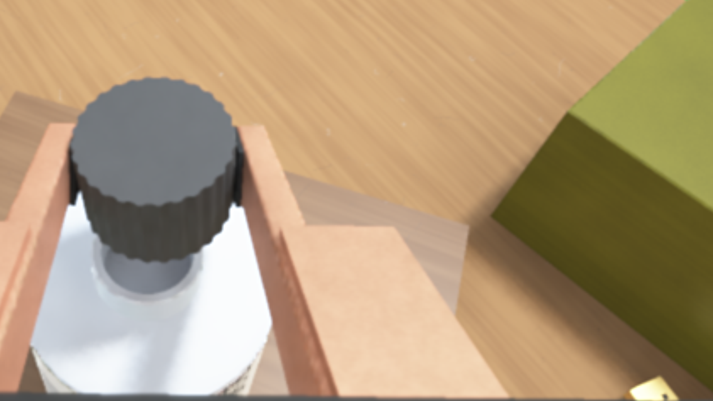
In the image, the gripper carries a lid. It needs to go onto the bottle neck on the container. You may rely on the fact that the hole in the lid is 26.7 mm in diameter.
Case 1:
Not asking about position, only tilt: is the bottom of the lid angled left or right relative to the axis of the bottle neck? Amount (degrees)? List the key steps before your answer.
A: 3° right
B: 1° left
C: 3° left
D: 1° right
Bottom at (158, 197)
10 mm back along its center line: (155, 168)
If it were straight, that would be at (158, 171)
The difference has a component of 3.1 px left
At about 5.18 px/mm, that's 3.1 / 5.18 = 0.6 mm
Its top leans asin(0.6 / 10) = 3° that way, so its bottom points right
Answer: A

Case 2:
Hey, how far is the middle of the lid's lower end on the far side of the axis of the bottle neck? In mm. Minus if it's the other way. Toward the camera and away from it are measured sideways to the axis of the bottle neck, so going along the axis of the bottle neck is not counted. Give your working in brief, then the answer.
Bottom at (158, 197), bottle neck at (147, 251)
Gap along the axis ≈ 16.4 mm
Pushed straight on, it lands at (157, 236)
Its miss has a component of 15.2 px farther from the camera
Scale that way ≈ 4.05 px/mm
Offset = 15.2 / 4.05 = 3.8 mm
Answer: 3.8
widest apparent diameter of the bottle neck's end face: 109 px
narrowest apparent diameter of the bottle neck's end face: 97 px
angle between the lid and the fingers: 57°
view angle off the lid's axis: 35°
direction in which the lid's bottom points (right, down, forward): [0.05, 0.61, 0.79]
